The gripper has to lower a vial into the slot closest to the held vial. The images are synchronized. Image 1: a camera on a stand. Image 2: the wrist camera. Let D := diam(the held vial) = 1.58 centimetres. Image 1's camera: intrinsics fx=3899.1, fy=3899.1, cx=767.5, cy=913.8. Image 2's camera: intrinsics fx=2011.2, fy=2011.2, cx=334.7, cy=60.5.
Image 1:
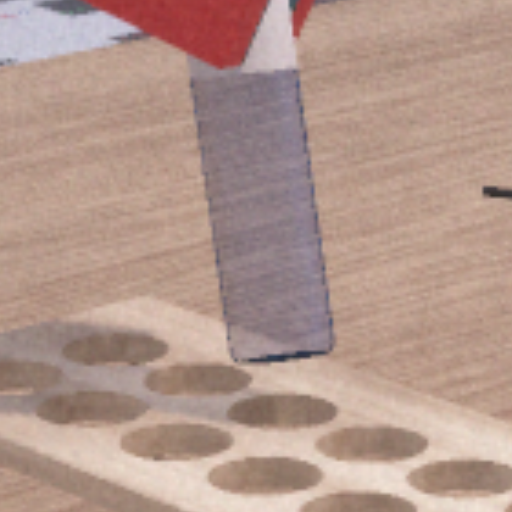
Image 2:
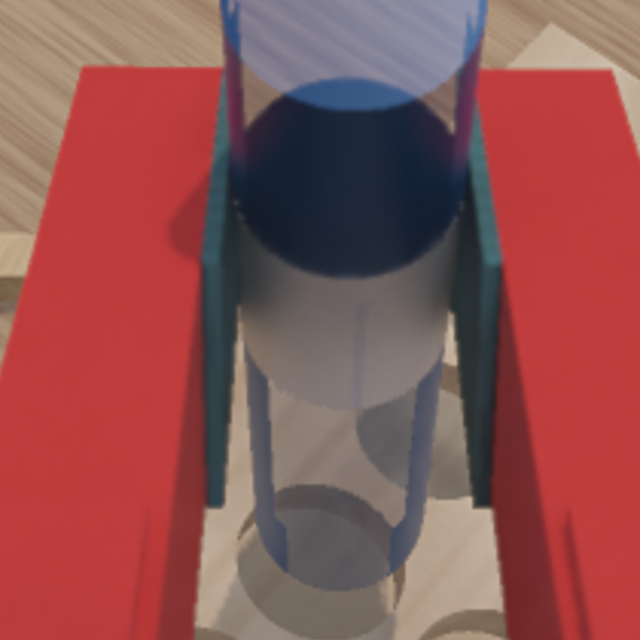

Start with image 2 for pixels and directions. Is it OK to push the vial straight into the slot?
No. Swing the vial's back end 7° to the right and 13° away from the viewer, pivoting on its bottom. Then push it straight in.
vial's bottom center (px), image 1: (283, 357)
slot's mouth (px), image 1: (282, 411)
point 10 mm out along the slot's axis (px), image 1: (280, 347)
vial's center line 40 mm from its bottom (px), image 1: (245, 85)
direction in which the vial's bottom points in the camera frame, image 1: [0.11, 0.97, 0.24]
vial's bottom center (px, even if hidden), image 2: (339, 512)
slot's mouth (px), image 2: (321, 560)
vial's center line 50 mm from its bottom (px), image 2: (346, 263)
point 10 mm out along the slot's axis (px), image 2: (342, 508)
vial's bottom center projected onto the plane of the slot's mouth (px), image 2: (321, 556)
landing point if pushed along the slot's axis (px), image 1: (285, 411)
